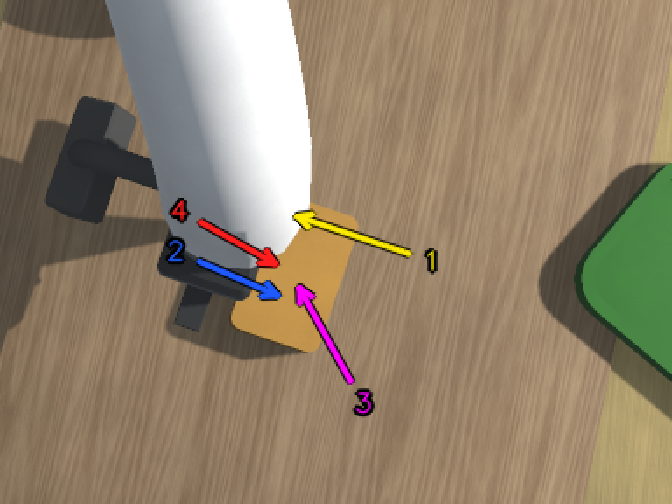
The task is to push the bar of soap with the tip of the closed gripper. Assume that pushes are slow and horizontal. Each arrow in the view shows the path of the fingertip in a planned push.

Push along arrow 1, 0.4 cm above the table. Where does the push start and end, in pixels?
From (408, 253) to (297, 216)

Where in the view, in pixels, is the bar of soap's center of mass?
(292, 273)

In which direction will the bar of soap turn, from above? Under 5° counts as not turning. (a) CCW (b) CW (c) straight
a
